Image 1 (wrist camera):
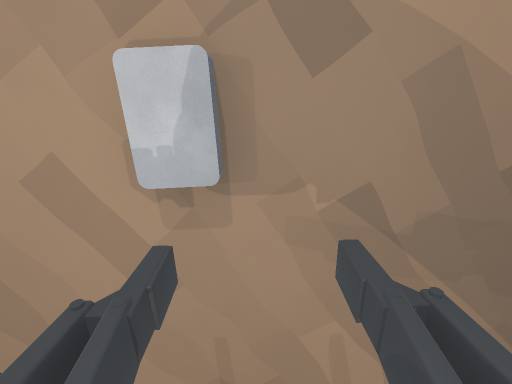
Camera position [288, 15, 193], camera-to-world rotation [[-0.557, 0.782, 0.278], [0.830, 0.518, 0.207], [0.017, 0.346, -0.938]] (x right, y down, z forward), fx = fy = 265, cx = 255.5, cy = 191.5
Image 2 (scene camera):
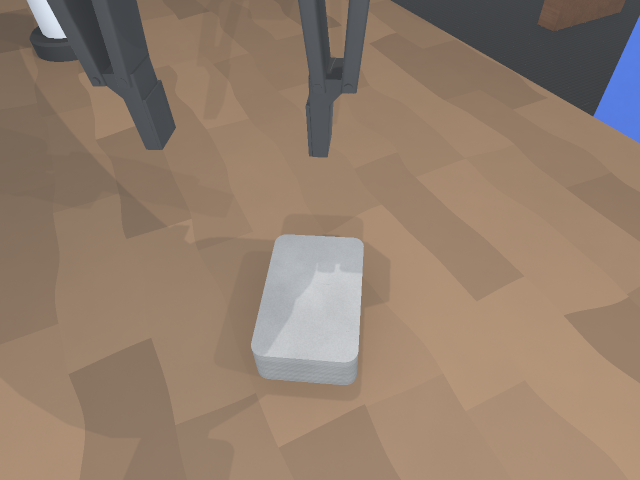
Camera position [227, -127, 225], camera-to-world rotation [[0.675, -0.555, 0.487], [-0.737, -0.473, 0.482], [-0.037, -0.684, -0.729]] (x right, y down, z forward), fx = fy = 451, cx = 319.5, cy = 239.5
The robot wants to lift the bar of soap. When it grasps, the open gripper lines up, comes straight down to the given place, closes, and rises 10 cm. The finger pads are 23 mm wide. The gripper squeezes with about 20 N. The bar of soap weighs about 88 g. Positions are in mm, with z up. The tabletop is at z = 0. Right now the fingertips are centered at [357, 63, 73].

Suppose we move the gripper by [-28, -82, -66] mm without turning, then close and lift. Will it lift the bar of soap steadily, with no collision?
Yes.

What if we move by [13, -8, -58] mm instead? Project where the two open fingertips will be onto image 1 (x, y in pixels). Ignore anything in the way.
[179, 225] and [294, 221]

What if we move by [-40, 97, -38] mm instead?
[341, 255] and [463, 251]

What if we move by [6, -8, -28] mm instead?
[172, 238] and [308, 233]

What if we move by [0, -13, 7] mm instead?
[149, 260] and [320, 254]
